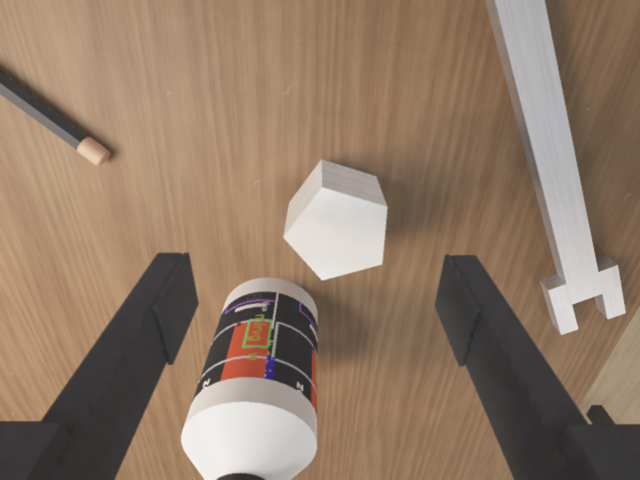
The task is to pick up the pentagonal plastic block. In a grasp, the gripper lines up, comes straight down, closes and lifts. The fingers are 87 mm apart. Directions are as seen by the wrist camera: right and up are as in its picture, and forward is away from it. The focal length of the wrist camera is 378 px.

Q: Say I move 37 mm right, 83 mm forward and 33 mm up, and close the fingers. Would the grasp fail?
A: Yes

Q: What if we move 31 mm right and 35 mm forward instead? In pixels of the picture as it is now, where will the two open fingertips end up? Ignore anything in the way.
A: [289, 270] and [483, 272]

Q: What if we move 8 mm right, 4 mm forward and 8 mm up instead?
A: [220, 254] and [457, 256]

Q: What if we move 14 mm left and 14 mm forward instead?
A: [170, 275] and [392, 276]
